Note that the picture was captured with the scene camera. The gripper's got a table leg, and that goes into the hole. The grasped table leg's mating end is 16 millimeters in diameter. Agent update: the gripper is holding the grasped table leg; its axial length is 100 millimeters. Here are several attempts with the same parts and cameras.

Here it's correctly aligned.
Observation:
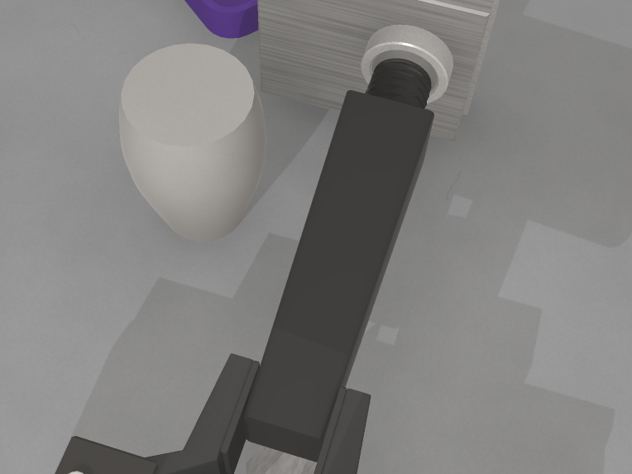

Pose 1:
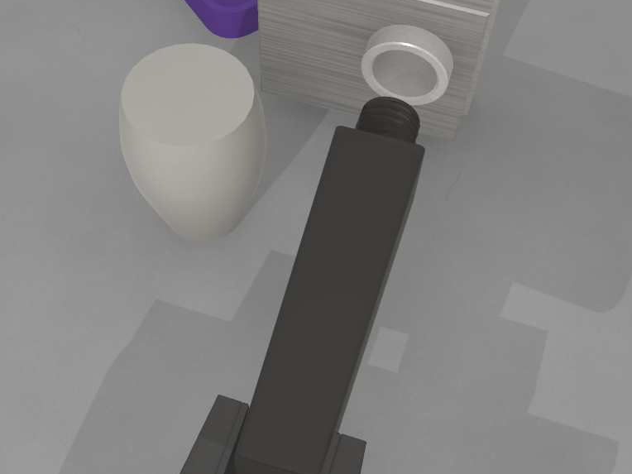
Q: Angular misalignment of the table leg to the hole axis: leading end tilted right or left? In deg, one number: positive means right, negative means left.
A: -0.5
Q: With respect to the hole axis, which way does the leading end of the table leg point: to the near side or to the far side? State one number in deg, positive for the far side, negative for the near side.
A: 5.8
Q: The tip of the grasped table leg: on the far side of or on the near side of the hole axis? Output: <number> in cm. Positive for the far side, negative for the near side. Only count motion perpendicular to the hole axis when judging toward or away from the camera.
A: 0.33
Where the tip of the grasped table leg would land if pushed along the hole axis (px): (401, 84)

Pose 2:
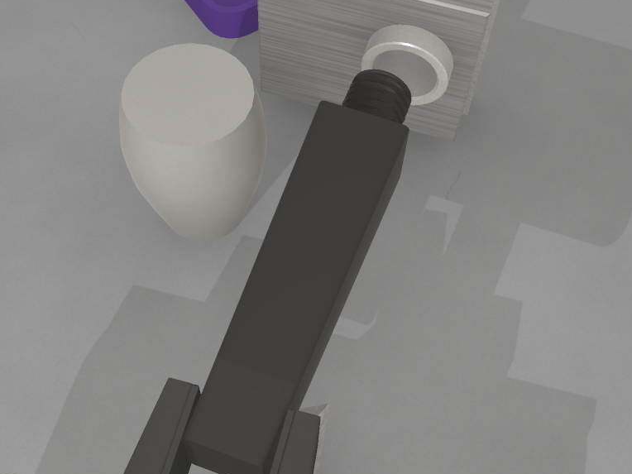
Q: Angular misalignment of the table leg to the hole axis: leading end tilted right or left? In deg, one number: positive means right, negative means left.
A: 3.0
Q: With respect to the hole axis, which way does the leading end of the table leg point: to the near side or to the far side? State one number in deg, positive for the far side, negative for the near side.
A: 0.0
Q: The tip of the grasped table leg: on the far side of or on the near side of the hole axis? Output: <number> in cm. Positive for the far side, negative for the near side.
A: -0.48
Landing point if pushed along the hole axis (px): (393, 59)

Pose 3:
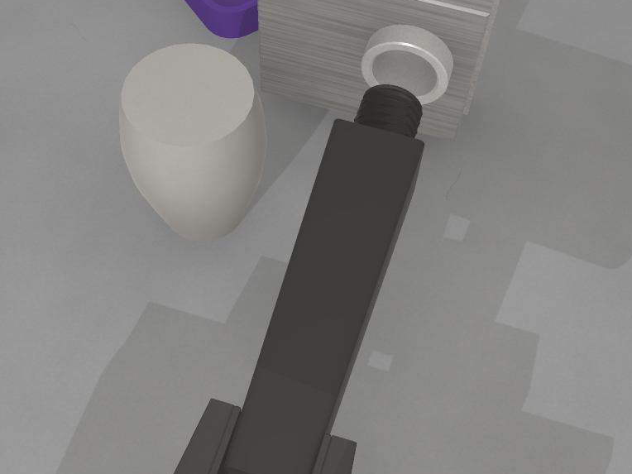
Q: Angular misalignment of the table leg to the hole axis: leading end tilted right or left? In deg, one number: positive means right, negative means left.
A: 0.0
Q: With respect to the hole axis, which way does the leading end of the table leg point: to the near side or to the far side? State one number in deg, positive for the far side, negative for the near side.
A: 0.0
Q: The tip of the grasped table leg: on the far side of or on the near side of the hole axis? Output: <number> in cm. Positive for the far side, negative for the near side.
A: -0.21
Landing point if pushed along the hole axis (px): (404, 70)

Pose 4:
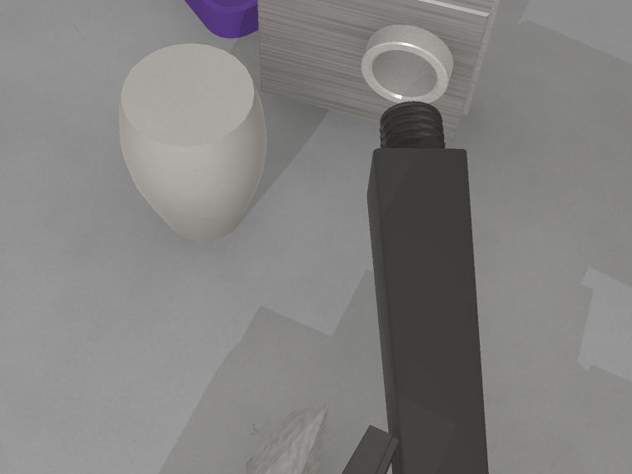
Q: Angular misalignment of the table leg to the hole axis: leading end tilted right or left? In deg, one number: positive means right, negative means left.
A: -17.5
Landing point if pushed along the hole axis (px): (422, 80)

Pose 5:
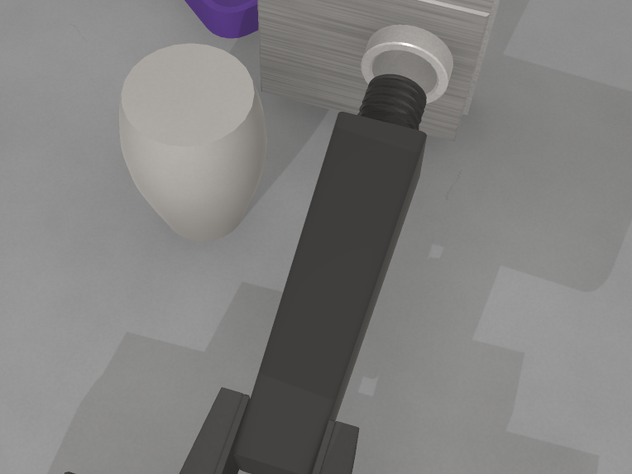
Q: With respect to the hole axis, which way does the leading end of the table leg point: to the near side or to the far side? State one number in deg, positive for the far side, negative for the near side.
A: -4.3
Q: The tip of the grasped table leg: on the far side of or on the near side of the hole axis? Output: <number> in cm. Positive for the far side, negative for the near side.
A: -0.06
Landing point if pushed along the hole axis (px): (403, 74)
